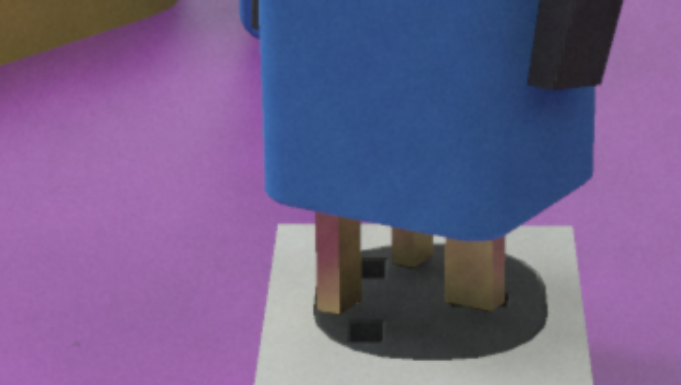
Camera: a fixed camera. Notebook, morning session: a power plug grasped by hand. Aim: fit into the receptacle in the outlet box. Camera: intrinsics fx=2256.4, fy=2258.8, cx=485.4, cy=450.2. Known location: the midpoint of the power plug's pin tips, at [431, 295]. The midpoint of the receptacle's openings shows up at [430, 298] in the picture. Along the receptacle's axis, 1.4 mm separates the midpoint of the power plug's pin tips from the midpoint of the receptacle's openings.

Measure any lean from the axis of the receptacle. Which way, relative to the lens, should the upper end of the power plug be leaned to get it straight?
Toward the lens

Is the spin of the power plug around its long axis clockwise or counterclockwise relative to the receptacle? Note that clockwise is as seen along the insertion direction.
Clockwise

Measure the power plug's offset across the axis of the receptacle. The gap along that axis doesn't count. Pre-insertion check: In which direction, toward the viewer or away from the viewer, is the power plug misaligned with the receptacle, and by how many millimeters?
Toward the viewer, 1.7 mm

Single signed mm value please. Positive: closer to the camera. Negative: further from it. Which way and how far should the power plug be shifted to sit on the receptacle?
-1.7

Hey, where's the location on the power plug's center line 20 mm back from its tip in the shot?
[431, 169]

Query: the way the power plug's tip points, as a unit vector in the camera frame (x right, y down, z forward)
[-0.01, 0.90, 0.43]

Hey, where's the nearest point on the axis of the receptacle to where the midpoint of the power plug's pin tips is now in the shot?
[430, 290]

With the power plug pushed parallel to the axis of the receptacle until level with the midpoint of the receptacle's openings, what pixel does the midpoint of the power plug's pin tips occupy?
[431, 303]
